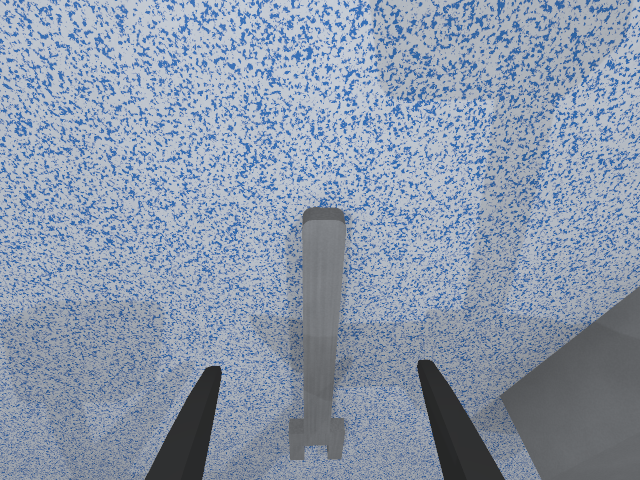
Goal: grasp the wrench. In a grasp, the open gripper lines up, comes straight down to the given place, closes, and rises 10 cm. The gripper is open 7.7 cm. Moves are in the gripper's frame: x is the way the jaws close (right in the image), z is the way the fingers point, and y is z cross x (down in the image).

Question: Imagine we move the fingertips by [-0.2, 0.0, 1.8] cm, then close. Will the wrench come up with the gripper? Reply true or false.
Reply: false

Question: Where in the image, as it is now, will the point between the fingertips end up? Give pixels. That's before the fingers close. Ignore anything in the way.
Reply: [314, 329]
